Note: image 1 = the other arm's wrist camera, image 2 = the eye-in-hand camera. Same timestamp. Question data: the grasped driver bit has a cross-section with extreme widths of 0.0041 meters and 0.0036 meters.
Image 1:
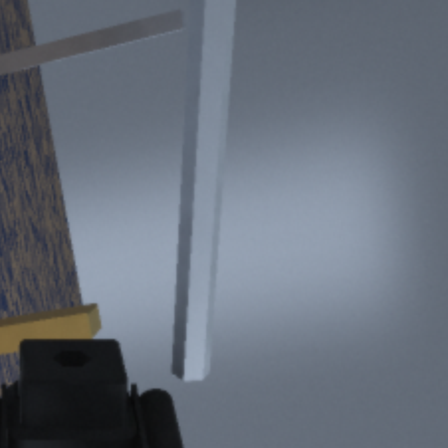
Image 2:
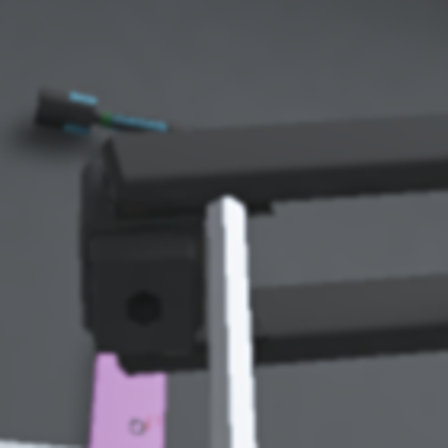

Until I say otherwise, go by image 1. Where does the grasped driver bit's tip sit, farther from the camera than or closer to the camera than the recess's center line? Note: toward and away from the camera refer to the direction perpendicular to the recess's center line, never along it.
Closer

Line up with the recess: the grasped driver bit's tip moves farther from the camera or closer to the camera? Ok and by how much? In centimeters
0.68 cm farther

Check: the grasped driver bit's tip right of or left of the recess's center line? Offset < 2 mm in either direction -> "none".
Right

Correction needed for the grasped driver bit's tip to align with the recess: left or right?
Left

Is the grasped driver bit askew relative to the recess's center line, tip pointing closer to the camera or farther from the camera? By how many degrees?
2.0° closer

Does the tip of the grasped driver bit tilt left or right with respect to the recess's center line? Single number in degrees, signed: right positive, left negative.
+2.7

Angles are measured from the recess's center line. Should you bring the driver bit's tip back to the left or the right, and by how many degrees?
The left, 2.7°

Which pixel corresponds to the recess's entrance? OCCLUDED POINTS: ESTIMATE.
x=71, y=358

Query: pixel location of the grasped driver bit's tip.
x=190, y=375

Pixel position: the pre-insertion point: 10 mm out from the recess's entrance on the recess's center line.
x=75, y=278

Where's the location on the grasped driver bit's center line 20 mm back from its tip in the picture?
x=201, y=191

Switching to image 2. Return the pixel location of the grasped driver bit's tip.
x=224, y=214

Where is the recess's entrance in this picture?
x=144, y=308

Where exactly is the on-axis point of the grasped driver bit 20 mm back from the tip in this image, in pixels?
x=228, y=312

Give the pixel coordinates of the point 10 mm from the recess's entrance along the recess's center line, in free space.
x=145, y=353

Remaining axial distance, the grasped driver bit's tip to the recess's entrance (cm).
0.23 cm

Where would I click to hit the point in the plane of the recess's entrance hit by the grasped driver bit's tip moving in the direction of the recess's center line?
x=223, y=205

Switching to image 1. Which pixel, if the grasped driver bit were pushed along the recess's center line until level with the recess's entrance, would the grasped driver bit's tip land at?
x=188, y=393

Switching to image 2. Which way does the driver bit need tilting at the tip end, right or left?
Left

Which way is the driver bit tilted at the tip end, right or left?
Right
